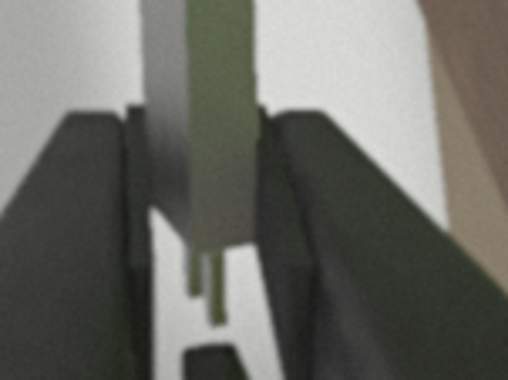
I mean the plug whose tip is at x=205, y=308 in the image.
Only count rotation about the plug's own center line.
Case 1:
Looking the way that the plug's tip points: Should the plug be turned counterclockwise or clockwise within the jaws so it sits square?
Clockwise
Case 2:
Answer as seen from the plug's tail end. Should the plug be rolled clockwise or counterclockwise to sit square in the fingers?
Clockwise
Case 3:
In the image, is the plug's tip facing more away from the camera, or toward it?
Away
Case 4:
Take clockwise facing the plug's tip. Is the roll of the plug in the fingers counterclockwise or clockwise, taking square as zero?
Clockwise
